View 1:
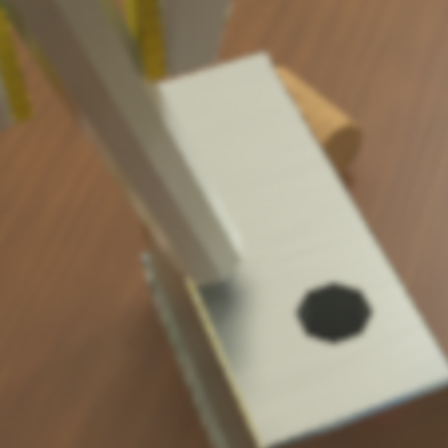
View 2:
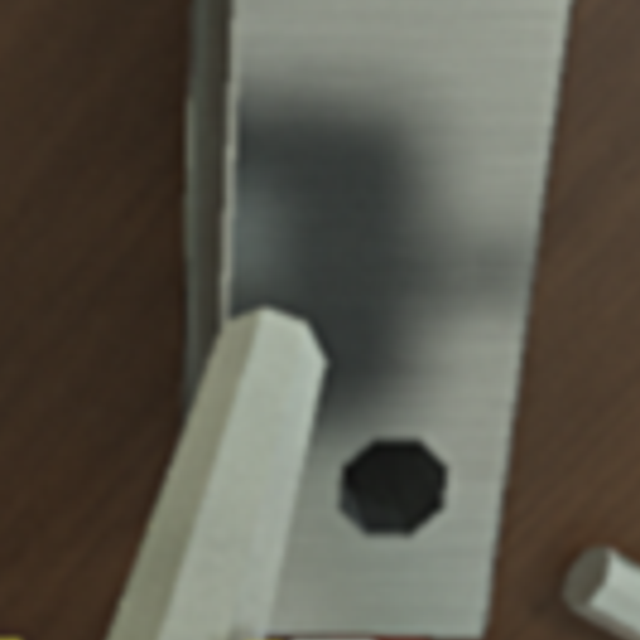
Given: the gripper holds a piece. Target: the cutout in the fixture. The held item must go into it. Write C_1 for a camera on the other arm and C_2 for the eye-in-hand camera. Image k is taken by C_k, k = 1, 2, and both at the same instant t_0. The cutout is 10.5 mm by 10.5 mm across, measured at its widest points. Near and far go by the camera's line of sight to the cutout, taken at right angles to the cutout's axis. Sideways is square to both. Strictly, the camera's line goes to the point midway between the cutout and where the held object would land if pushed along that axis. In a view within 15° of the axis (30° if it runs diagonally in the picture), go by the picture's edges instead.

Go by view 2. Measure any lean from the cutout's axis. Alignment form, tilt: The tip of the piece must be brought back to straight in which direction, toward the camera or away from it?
The tip must be brought back 5° away from the camera.
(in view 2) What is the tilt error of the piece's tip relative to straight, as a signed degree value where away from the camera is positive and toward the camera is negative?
-5°
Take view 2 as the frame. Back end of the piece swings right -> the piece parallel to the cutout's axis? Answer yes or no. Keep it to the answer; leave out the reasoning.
yes
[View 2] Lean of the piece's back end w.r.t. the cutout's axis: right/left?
left
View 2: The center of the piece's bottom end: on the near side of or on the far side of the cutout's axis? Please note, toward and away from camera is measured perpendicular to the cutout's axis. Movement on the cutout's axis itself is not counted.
near side
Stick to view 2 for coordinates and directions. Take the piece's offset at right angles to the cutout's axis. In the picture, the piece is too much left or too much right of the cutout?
Too much left
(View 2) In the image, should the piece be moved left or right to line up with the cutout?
Right
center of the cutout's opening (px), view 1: (334, 312)
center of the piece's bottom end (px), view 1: (209, 253)
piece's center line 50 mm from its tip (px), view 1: (89, 56)
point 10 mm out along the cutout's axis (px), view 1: (331, 268)
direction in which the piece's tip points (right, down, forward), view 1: [0.14, 0.47, 0.87]
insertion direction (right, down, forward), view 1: [0.01, 0.68, 0.73]
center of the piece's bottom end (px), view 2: (267, 360)
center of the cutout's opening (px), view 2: (393, 488)
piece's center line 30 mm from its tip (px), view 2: (208, 562)
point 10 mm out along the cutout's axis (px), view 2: (412, 534)
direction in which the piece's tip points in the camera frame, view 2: [0.20, -0.56, 0.81]
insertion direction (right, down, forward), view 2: [-0.02, -0.41, 0.91]
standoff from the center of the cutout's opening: 4.2 mm
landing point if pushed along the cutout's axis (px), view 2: (263, 345)
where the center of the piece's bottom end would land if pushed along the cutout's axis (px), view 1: (212, 271)
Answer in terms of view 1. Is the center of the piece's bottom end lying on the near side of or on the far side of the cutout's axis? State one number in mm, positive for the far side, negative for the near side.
10.3
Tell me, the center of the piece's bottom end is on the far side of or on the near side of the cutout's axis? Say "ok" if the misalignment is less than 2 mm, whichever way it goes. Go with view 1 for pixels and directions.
far side
